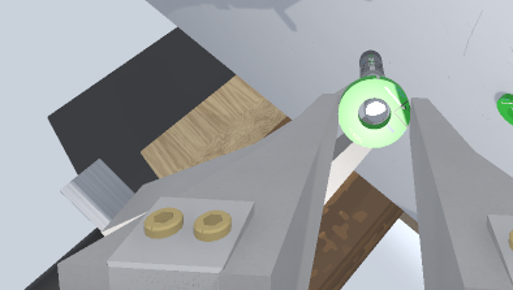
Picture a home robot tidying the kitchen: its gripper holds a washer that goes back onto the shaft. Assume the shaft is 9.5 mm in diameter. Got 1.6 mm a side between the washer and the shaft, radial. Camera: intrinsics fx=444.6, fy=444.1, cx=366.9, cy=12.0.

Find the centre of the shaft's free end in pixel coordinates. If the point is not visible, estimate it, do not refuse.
[376, 111]
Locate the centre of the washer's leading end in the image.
[374, 109]
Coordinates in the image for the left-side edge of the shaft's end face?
[365, 113]
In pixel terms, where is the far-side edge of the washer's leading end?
[377, 142]
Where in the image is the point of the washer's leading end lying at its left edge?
[338, 112]
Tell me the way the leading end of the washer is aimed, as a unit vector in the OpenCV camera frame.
[-0.03, -0.16, 0.99]
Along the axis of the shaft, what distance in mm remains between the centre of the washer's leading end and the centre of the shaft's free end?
3.2 mm
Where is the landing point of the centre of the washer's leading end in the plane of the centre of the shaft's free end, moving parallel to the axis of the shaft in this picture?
[373, 106]
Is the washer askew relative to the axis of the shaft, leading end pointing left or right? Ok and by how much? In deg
0°
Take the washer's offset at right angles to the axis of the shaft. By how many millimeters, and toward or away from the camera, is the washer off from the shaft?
2.4 mm toward the camera.
